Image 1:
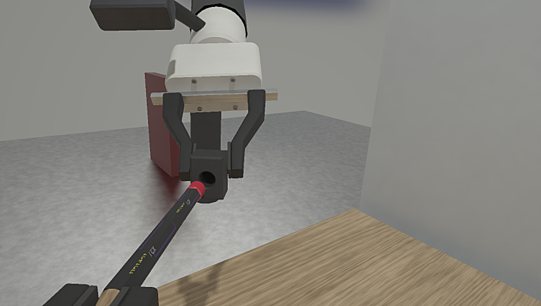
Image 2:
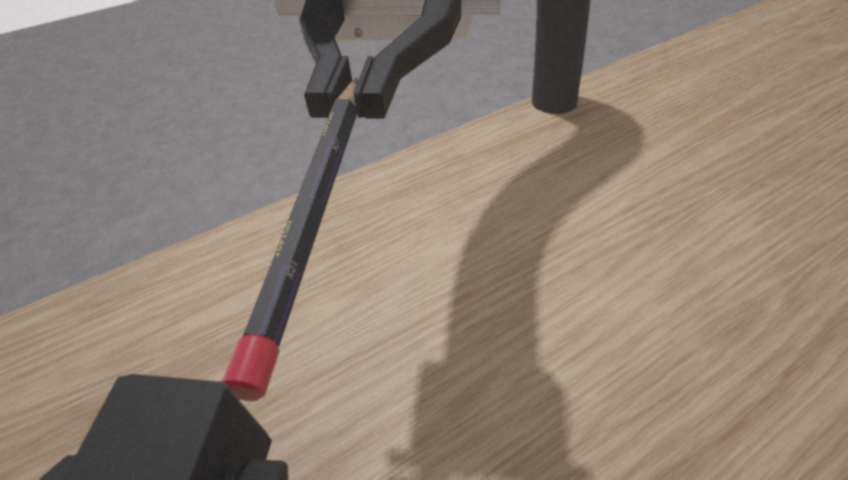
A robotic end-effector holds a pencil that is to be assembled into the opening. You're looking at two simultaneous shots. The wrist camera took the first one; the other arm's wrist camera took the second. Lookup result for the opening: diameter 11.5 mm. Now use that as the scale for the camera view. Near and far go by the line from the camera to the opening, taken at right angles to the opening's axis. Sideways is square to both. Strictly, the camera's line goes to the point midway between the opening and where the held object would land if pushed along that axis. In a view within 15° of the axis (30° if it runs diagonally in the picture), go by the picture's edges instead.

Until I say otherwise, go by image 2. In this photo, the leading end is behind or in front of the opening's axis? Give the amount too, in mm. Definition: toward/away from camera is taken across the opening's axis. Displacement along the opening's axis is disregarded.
1.5 mm behind
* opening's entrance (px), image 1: [206, 180]
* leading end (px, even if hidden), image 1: [197, 188]
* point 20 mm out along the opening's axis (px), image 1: [199, 189]
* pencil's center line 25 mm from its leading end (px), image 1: [187, 202]
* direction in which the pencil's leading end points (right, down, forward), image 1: [0.02, -0.22, 0.98]
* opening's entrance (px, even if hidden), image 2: [205, 406]
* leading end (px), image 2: [241, 393]
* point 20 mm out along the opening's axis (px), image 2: [237, 327]
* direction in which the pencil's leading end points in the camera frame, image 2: [-0.12, 0.76, -0.64]
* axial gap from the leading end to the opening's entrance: 5.2 mm
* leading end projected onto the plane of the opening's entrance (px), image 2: [233, 415]
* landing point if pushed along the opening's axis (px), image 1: [199, 185]
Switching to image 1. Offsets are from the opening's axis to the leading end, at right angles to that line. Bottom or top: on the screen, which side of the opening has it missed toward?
bottom
